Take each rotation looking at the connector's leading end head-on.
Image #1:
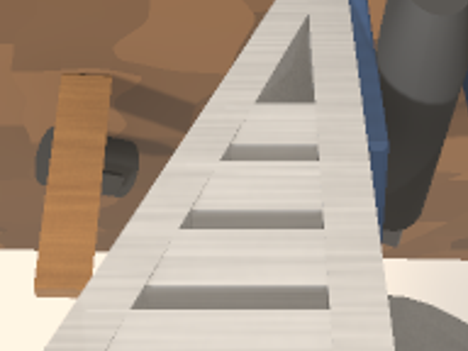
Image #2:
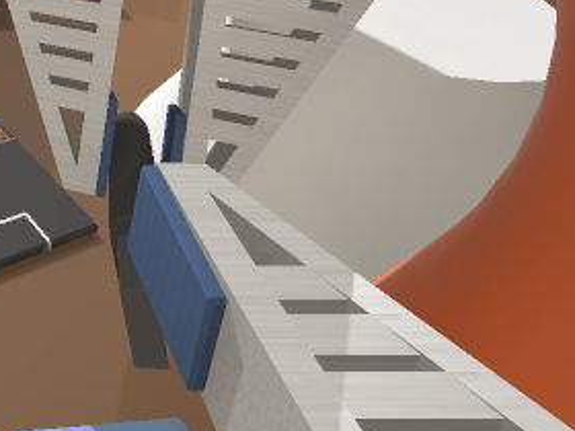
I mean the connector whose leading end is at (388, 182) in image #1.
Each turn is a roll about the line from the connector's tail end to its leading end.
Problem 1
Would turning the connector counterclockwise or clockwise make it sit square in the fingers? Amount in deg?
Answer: clockwise, 18 deg

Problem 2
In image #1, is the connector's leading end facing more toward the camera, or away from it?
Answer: away

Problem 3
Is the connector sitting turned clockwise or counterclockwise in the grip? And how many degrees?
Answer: counterclockwise, 18 deg
